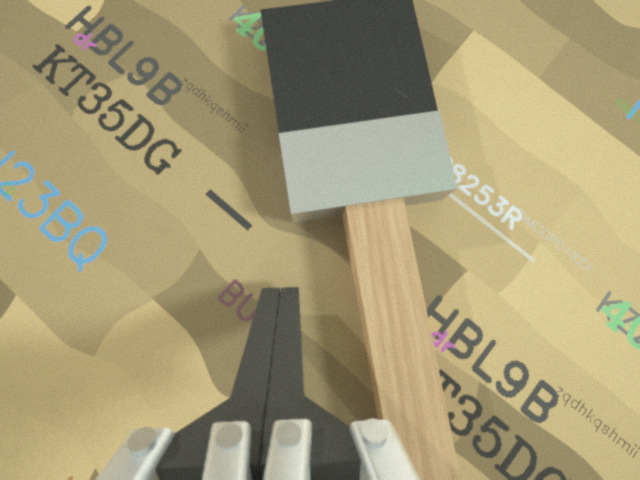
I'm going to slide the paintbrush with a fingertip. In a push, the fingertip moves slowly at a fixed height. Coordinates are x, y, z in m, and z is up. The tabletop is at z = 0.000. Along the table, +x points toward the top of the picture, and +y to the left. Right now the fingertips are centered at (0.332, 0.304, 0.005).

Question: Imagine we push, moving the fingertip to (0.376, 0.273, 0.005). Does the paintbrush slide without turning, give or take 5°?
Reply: Yes.

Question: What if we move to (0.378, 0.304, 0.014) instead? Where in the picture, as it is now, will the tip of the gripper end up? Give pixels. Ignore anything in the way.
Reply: (281, 148)

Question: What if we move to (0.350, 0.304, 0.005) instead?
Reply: (282, 244)
